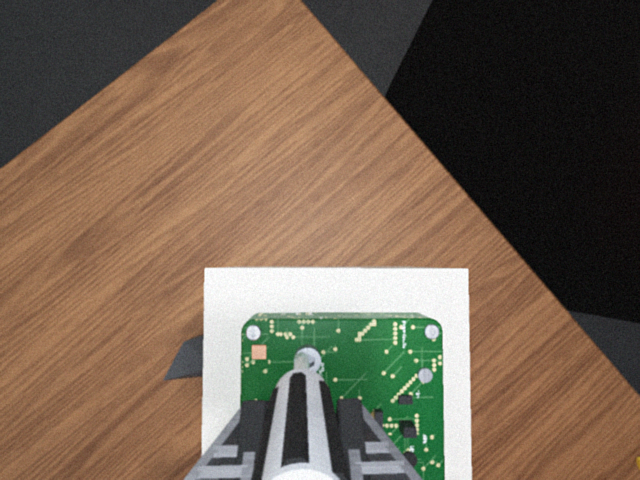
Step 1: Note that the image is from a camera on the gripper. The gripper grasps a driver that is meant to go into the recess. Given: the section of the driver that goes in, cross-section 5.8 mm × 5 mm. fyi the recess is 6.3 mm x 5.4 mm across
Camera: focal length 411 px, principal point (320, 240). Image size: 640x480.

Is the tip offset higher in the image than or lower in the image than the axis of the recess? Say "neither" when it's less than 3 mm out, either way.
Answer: neither
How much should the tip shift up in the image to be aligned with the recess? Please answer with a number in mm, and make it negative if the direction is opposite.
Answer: -2.1
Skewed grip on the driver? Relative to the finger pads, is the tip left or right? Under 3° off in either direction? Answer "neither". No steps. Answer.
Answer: neither
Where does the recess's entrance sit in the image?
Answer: (307, 361)
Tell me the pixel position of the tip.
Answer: (301, 358)
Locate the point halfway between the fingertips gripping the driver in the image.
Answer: (301, 409)
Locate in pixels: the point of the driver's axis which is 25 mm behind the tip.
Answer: (301, 375)
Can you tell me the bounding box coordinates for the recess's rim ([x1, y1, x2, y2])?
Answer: [300, 353, 314, 368]
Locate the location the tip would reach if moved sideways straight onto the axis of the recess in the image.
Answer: (307, 363)
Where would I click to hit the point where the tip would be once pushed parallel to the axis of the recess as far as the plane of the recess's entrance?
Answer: (301, 356)
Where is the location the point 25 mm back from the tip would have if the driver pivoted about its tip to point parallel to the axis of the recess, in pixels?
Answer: (301, 375)
